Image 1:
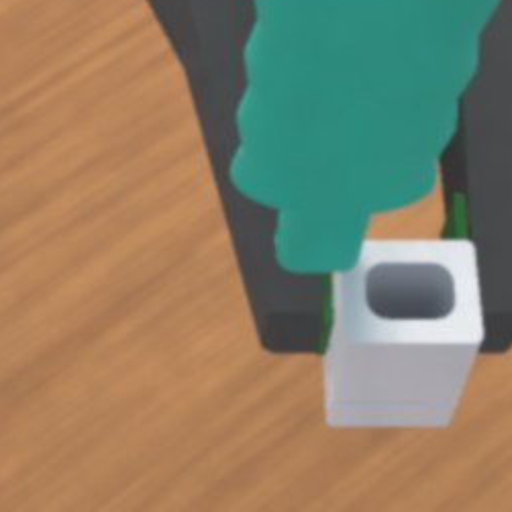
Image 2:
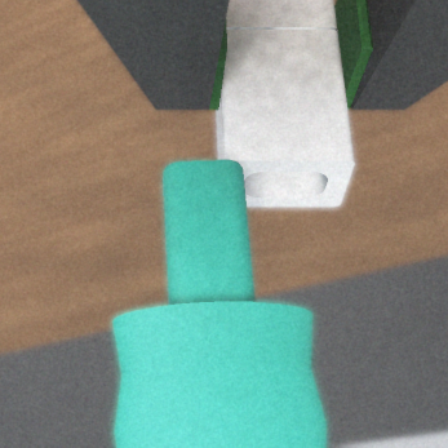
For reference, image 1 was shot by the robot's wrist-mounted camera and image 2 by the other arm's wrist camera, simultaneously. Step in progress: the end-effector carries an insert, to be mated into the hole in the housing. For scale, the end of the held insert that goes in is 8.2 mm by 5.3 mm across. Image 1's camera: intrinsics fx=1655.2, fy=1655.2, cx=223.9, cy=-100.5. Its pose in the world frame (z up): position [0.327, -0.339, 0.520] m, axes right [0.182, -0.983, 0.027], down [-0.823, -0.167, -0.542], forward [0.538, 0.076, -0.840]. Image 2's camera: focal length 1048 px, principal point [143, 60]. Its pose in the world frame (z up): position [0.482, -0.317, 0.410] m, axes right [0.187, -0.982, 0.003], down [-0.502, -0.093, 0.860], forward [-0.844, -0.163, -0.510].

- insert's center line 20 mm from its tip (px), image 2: [216, 366]
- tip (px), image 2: [202, 172]

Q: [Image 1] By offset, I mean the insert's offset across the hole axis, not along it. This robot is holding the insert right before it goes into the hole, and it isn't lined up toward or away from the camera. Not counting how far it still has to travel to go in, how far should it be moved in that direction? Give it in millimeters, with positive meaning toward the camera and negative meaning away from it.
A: +1.7 mm
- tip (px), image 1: [317, 248]
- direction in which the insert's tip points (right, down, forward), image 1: [-0.06, 0.60, 0.80]

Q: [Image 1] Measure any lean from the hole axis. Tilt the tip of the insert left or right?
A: Right

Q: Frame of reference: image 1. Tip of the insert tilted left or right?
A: Left
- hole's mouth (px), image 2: [284, 184]
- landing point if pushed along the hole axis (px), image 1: [316, 251]
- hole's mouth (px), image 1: [410, 290]
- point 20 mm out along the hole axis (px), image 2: [301, 373]
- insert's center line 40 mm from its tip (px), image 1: [368, 30]
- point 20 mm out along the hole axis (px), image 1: [436, 197]

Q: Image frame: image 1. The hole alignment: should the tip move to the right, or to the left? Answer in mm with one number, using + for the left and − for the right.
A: -9.7

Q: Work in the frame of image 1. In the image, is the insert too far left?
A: Yes
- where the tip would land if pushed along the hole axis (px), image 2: [202, 166]

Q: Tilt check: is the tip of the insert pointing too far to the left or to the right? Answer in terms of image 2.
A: left
